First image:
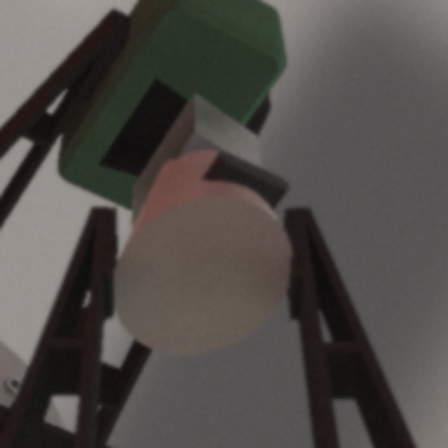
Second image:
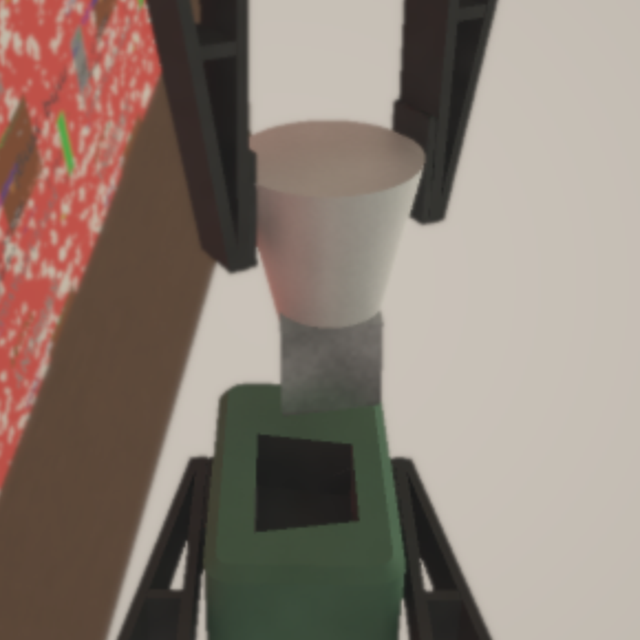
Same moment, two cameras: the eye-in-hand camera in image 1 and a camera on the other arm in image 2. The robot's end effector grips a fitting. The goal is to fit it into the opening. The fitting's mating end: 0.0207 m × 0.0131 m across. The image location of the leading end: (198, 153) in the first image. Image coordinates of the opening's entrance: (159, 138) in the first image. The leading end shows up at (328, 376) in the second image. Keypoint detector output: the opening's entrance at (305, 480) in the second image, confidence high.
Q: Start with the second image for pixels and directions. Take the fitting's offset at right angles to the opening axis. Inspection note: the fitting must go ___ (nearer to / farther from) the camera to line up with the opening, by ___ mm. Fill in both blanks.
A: Nearer to, 7.9 mm
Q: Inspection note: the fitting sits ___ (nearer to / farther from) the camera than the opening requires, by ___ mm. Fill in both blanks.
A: Farther from, 7.9 mm
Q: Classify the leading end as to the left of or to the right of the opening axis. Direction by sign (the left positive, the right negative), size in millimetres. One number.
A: -2.7
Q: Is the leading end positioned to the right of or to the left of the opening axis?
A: right
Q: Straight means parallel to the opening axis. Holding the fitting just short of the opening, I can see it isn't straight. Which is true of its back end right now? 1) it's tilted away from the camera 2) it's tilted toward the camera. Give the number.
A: 1
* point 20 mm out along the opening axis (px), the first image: (158, 209)
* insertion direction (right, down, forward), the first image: [0.02, -0.52, 0.85]
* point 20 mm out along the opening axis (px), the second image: (308, 354)
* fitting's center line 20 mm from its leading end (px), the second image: (328, 242)
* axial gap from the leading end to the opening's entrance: 11.8 mm
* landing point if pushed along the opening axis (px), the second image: (326, 446)
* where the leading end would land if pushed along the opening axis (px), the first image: (196, 113)
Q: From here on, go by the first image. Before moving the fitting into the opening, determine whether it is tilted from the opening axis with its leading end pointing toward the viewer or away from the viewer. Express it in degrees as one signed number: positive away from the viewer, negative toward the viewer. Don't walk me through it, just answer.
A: 3
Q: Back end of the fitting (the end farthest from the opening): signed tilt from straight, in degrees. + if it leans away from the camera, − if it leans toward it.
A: -3°
